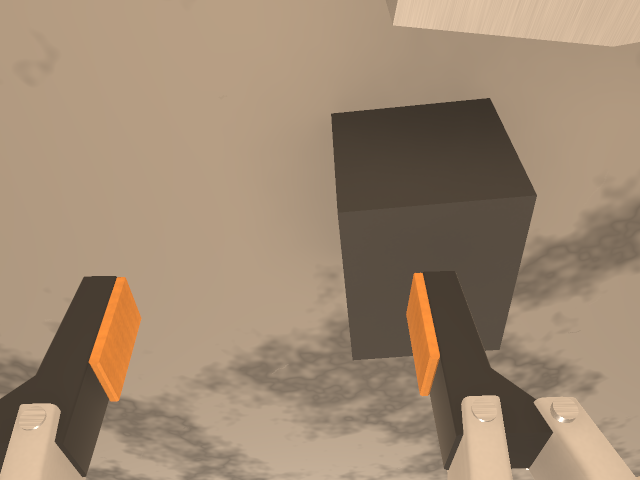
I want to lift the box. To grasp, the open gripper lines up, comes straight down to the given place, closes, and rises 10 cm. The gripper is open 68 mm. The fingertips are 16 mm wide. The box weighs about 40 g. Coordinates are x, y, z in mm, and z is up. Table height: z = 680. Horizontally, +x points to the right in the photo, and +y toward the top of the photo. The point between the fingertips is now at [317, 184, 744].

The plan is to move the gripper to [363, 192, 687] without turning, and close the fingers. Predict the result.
It's held firmly, and lifts cleanly.

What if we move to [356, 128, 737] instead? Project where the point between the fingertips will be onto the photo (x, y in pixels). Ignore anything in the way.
[400, 387]

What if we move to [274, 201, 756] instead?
[54, 290]

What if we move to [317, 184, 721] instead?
[276, 231]

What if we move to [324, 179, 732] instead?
[299, 272]
